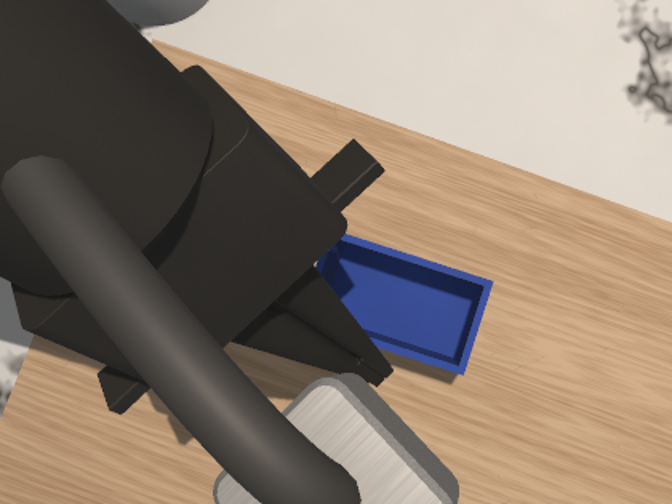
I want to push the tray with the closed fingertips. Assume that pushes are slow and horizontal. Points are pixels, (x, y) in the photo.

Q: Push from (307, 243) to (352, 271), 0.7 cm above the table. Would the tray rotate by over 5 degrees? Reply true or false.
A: false
